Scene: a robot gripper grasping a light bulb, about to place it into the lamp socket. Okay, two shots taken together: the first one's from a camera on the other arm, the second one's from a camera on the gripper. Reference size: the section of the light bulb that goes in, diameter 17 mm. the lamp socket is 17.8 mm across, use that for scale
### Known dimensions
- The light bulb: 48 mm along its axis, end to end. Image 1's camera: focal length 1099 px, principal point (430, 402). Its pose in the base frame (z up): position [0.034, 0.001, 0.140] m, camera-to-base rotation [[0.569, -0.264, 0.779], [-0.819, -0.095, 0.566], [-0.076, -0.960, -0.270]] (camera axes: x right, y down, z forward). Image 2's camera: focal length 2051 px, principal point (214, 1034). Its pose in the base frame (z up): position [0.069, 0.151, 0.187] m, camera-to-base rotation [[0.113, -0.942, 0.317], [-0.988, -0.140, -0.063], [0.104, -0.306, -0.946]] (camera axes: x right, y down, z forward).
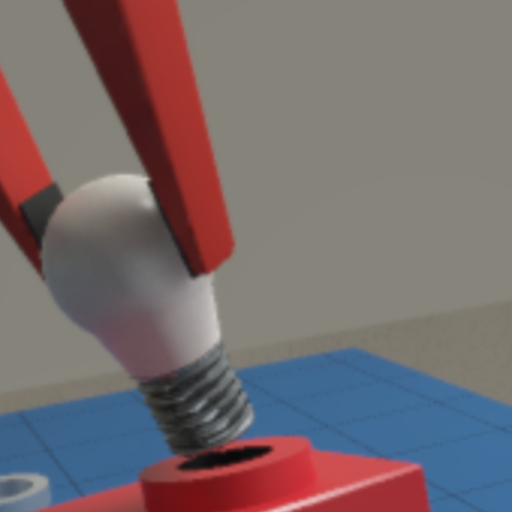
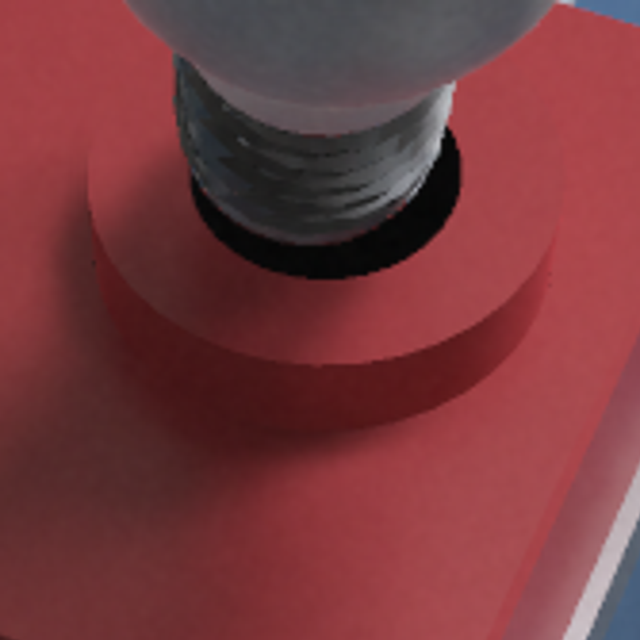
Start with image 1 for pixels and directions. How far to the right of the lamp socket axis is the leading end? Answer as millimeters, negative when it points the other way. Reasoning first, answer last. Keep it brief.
Leading end at (212, 431), lamp socket at (225, 457)
Gap along the axis ≈ 5.1 mm
Pushed straight in, it lands at (218, 459)
Its miss has a component of 7.4 px left
Scale that way ≈ 5.63 px/mm
Offset = 7.4 / 5.63 = 1.3 mm
Answer: -1.3
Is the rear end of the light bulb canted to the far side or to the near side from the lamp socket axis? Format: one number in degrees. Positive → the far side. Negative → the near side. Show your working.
If it were straight, the light bulb would be seen about 81° from end-on
It's seen about 65° from end-on
Its rear end leans 81 - 65 = 16° to the near side, so its leading end points to the far side
Answer: -16
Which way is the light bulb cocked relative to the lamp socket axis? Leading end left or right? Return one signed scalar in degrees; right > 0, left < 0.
13
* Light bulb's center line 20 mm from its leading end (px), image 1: (166, 336)
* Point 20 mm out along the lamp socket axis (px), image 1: (203, 349)
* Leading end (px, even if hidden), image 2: (308, 118)
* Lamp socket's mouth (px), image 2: (325, 170)
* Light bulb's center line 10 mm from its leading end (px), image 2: (317, 41)
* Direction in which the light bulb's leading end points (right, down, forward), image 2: [0.00, 0.00, 1.00]
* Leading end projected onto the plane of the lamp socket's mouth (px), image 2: (307, 179)
